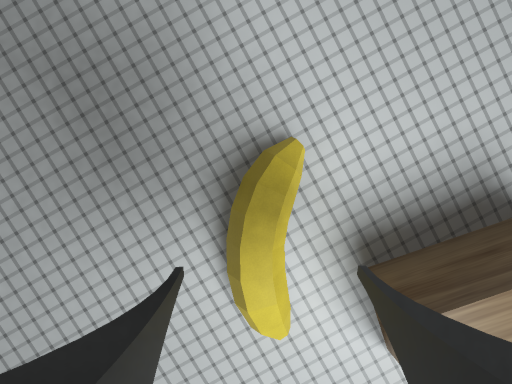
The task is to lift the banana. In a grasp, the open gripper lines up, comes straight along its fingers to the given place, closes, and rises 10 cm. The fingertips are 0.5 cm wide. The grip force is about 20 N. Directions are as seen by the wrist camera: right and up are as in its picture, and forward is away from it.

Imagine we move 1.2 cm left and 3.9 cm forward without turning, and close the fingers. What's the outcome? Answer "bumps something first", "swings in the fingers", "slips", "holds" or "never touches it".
holds
